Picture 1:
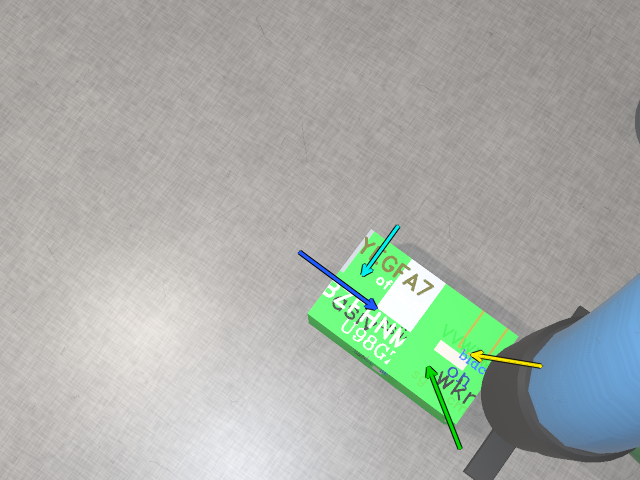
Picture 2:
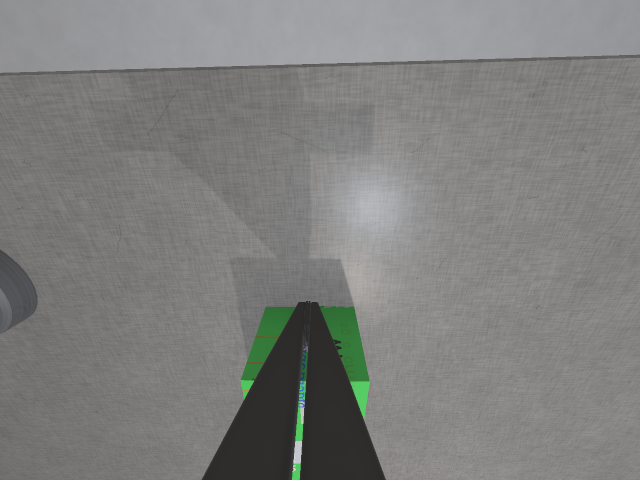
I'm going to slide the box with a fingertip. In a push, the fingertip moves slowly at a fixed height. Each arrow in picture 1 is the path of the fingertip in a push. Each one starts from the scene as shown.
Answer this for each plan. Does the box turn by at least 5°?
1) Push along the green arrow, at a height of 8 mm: No.
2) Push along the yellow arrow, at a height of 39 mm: No.
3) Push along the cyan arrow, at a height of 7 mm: Yes.
